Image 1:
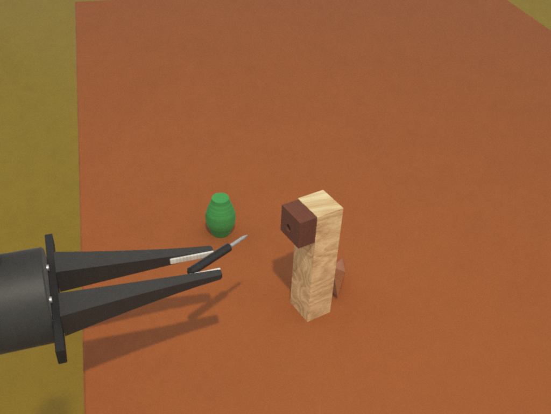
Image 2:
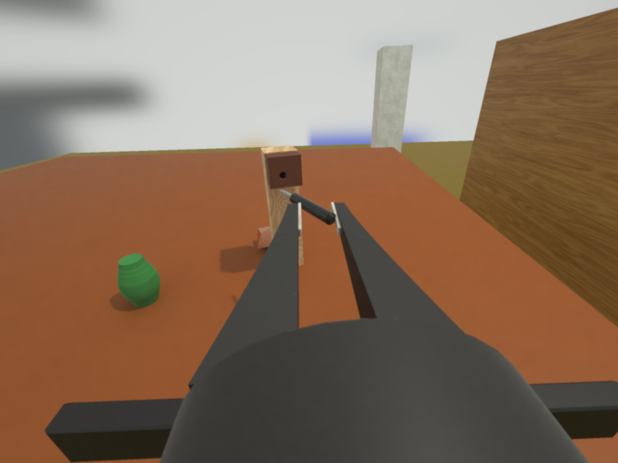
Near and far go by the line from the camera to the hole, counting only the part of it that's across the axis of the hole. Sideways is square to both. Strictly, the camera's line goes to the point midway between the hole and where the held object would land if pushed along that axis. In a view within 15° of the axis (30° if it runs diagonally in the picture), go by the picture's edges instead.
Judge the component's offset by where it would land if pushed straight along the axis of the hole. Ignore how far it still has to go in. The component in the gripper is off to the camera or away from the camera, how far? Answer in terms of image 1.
Away from the camera, 6.5 mm.

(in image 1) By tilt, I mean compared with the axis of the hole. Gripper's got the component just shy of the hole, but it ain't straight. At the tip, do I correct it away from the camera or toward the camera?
Toward

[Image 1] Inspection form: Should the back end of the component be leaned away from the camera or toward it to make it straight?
The back end should be leaned 12.7° away from the camera.

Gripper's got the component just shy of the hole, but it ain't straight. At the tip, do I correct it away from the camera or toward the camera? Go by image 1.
Toward

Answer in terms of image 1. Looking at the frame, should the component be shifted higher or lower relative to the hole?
Lower

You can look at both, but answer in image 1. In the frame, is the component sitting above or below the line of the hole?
Above

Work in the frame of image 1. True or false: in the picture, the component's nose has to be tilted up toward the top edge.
False
